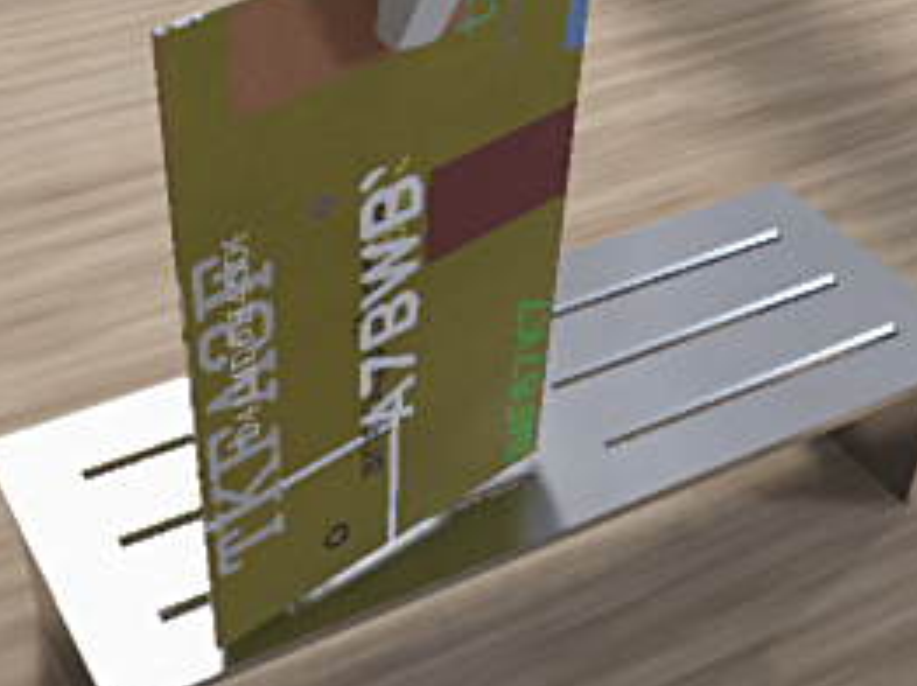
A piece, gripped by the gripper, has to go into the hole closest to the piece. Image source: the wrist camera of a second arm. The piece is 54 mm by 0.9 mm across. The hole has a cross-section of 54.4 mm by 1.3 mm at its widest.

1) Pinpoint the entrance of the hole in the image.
(356, 540)

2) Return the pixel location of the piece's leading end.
(385, 543)

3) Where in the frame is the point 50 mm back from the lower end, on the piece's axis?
(392, 243)

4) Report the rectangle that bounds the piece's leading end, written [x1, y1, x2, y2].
[223, 453, 529, 646]

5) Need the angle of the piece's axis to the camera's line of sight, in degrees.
41°

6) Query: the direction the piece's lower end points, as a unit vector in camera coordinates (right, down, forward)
[-0.02, 0.73, 0.68]

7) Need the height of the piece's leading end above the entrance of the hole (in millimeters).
1 mm

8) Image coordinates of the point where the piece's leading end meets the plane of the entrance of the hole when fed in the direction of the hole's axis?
(385, 546)

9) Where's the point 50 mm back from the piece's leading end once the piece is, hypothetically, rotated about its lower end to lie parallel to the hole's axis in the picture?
(388, 233)

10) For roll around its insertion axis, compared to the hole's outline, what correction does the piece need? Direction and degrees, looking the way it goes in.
Clockwise 11°

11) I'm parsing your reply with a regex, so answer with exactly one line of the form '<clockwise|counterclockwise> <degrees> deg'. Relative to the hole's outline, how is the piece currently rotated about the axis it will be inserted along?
counterclockwise 11 deg

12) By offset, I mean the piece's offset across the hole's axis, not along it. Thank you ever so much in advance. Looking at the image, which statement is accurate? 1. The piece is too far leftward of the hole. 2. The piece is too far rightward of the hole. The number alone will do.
2

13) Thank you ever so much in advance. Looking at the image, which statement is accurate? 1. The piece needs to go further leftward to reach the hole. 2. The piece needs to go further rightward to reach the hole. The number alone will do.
1

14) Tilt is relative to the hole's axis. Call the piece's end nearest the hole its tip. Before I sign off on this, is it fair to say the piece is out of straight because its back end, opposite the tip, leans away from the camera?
No

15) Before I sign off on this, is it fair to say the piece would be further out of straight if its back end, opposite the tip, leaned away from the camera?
No
